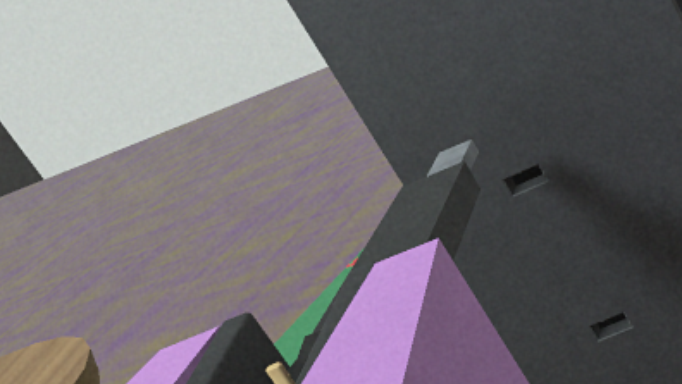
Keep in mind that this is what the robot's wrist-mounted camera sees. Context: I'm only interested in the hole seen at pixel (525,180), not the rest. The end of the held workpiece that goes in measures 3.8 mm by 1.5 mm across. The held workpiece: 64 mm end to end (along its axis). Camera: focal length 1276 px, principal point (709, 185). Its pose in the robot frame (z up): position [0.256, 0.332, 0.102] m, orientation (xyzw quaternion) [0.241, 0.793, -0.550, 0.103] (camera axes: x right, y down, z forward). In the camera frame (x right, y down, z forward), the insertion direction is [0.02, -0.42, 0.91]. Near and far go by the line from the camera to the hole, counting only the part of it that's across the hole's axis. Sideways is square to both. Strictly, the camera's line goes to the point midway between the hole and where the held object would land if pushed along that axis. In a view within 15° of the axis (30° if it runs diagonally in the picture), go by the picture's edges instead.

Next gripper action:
Shift the held workpiece 7.6 mm right and 4.4 mm farther from the camera. Then guide it straight in.
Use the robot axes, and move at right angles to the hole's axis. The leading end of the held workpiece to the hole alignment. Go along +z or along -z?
-z
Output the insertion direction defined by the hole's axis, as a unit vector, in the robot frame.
[-0.32, -0.95, 0.00]
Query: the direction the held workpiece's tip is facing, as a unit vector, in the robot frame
[-0.32, -0.95, 0.00]
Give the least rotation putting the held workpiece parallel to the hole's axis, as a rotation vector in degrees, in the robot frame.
[0, 0, 0]
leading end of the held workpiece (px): (459, 151)
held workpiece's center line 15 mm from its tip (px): (427, 216)
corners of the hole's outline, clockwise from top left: (503, 180), (537, 165), (546, 180), (512, 195)
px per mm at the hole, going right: 9.1
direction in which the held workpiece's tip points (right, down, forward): [0.02, -0.42, 0.91]
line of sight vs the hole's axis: 26°
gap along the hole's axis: 8.5 mm
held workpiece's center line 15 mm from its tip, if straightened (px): (427, 216)
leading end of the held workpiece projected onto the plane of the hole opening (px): (474, 120)
